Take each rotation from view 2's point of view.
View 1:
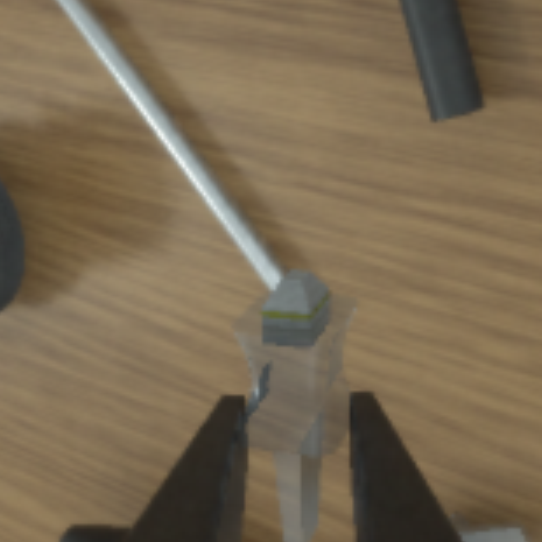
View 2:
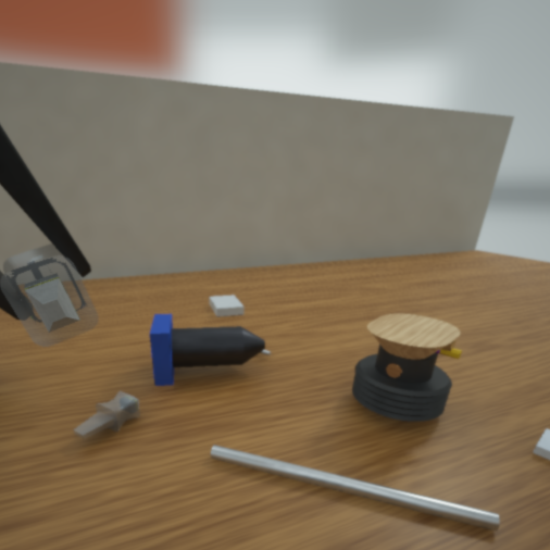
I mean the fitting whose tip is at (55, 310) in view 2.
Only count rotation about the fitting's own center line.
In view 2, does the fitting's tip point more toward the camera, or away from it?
Toward

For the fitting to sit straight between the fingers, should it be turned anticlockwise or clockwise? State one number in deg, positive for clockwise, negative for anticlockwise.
-16

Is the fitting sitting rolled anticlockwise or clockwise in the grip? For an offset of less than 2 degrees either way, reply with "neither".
Clockwise
